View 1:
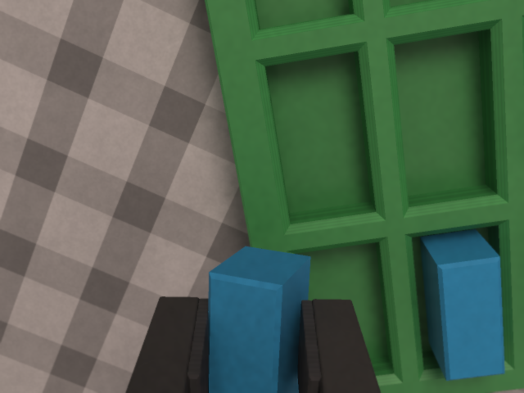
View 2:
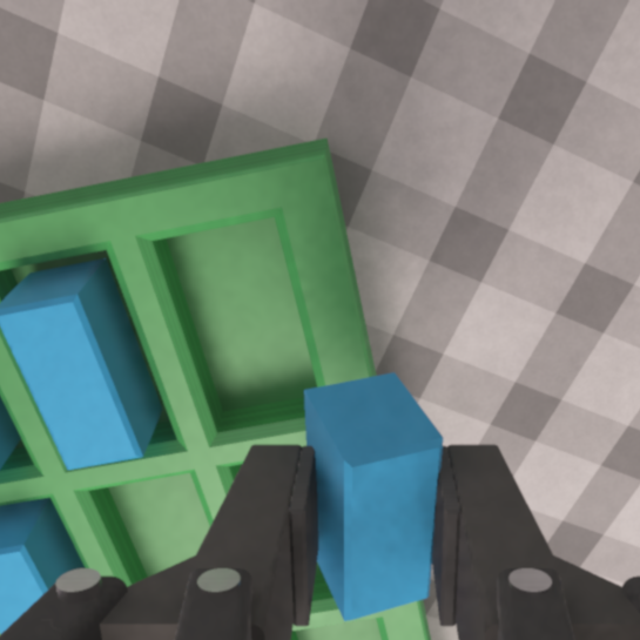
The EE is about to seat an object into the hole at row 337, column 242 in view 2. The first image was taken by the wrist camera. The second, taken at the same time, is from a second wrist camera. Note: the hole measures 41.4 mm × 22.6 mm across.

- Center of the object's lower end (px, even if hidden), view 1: (275, 321)
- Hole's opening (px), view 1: (346, 319)
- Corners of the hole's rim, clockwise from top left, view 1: (295, 256), (380, 244), (395, 378), (316, 387)
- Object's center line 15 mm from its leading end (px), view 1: (250, 349)
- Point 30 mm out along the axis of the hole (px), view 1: (362, 388)
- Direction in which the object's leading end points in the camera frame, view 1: [0.36, -0.19, 0.91]
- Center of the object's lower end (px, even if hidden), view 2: (348, 460)
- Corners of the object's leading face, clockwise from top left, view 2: (308, 390), (387, 375), (381, 519), (313, 537)
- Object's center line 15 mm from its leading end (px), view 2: (380, 516)
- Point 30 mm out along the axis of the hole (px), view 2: (220, 417)
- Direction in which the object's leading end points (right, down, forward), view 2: [-0.36, -0.56, 0.75]
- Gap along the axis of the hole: 23.7 mm
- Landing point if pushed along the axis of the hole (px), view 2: (348, 394)
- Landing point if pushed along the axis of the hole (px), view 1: (275, 275)

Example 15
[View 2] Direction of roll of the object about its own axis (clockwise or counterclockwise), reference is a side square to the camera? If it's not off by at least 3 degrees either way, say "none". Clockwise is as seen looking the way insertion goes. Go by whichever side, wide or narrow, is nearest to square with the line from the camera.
Clockwise

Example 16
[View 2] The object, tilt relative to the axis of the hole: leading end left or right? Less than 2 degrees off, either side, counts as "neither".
Left

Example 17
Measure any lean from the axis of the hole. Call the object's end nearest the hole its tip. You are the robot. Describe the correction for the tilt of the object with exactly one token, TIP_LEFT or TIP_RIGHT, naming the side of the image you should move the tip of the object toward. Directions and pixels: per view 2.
TIP_RIGHT

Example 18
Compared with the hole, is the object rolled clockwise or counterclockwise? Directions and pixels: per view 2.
Clockwise

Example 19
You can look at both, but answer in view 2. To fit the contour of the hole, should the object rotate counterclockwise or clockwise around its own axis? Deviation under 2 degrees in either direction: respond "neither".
Counterclockwise

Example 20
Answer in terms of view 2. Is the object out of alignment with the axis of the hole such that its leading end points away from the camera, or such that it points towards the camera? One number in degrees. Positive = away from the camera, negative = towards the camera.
-2

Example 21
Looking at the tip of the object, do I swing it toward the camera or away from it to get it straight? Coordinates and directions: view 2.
Away

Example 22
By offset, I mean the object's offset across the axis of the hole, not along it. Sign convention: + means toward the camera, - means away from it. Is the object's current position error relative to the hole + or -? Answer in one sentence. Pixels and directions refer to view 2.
The error is -.

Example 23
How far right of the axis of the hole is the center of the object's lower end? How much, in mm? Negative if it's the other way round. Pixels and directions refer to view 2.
+21.6

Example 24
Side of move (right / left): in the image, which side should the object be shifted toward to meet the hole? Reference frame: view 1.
Right

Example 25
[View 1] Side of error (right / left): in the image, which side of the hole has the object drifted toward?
Left

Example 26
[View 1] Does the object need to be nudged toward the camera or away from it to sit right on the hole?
Away from it

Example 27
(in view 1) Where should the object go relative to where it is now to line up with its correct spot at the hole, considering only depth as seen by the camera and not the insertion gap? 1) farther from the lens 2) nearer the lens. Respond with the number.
1
